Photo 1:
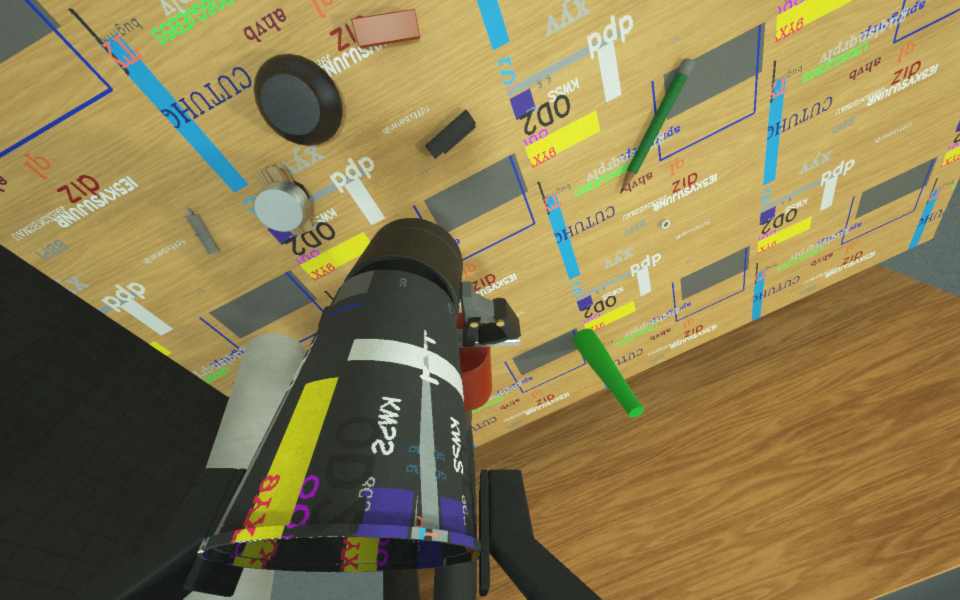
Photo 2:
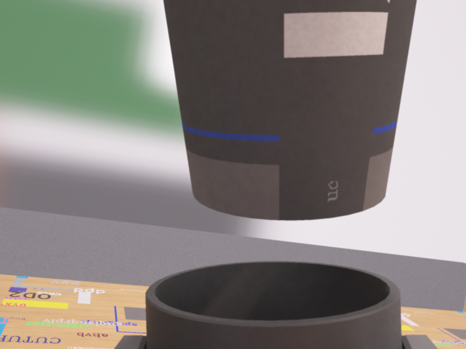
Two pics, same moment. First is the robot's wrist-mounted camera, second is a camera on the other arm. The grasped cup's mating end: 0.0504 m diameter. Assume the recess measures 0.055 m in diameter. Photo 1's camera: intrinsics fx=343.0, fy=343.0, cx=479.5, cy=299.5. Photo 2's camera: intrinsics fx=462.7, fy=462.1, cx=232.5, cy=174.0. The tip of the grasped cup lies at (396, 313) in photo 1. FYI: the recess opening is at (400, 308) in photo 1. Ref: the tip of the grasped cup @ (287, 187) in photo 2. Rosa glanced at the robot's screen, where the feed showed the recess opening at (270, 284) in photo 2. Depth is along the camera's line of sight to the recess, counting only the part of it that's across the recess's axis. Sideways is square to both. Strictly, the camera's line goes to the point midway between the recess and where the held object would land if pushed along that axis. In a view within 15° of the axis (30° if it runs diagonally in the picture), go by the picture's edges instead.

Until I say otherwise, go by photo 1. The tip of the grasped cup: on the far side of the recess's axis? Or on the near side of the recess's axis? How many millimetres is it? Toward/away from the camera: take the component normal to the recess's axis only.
Near side, 13.9 mm
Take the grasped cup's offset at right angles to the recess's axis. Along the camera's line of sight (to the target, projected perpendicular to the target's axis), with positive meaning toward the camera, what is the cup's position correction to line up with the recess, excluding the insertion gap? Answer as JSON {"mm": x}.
{"mm": -13.9}
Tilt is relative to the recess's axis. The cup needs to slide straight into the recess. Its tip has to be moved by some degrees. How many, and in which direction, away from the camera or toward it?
13 degrees, away from the camera.
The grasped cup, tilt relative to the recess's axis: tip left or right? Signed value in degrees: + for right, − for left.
-7
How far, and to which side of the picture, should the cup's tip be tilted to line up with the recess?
7° to the right
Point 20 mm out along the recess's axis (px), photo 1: (391, 333)
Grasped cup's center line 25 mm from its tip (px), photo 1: (387, 363)
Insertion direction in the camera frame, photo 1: [0.00, -0.54, 0.84]
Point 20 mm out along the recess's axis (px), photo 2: (267, 201)
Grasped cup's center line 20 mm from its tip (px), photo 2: (287, 112)
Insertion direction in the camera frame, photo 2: [0.03, 1.00, 0.00]
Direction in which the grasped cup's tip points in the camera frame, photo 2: [0.03, 0.97, 0.26]
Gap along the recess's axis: 22.8 mm
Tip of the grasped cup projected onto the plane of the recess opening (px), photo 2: (289, 272)
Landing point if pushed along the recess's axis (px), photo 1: (405, 286)
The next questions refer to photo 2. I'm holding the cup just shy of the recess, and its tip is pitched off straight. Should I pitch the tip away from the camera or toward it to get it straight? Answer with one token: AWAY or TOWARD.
TOWARD
